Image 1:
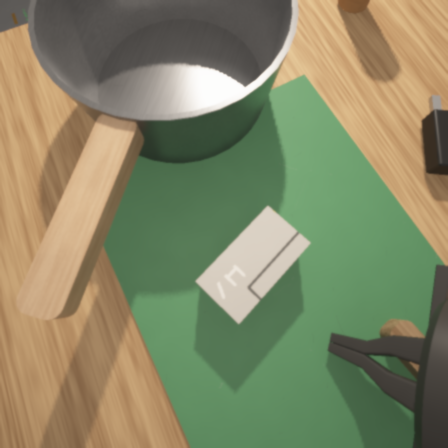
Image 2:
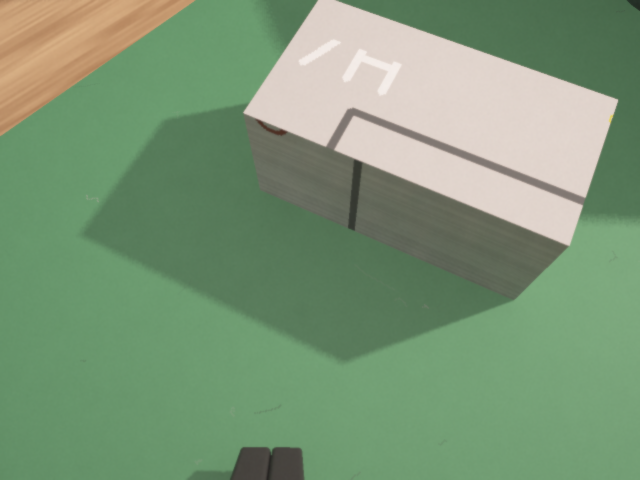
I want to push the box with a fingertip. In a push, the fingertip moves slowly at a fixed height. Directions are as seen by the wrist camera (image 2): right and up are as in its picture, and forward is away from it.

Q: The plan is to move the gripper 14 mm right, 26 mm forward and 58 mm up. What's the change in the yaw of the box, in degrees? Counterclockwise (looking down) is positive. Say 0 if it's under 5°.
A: -23
